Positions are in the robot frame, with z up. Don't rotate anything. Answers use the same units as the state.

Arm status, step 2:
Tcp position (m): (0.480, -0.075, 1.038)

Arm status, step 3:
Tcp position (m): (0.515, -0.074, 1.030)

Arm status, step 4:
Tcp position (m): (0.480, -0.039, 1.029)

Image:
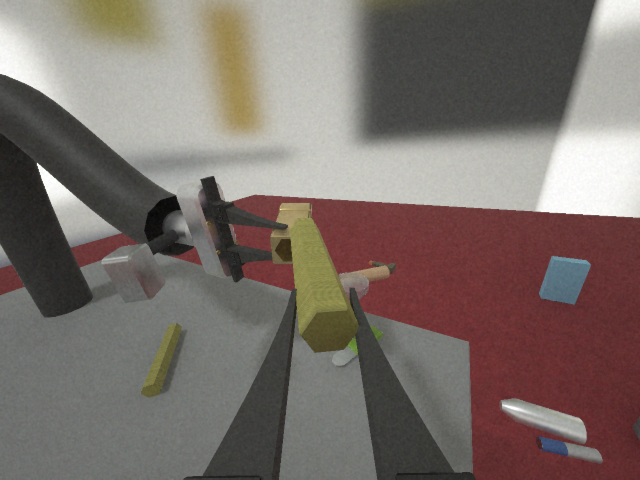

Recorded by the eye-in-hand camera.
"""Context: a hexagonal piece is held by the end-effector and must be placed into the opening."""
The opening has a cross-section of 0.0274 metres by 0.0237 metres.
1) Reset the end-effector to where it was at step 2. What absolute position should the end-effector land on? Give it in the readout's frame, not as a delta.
(0.480, -0.075, 1.038)
